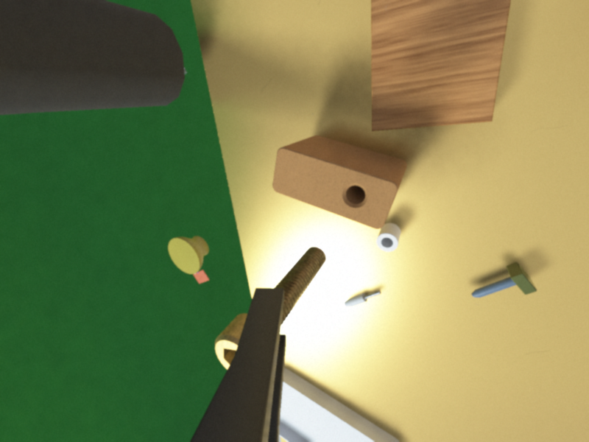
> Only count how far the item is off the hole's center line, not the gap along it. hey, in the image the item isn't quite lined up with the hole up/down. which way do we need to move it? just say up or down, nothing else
up
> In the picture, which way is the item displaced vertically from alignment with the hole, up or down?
Down
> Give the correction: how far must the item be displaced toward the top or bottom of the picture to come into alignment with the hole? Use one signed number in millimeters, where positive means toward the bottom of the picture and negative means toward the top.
-21.1 mm
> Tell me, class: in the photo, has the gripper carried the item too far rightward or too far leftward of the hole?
It has carried it too far leftward.
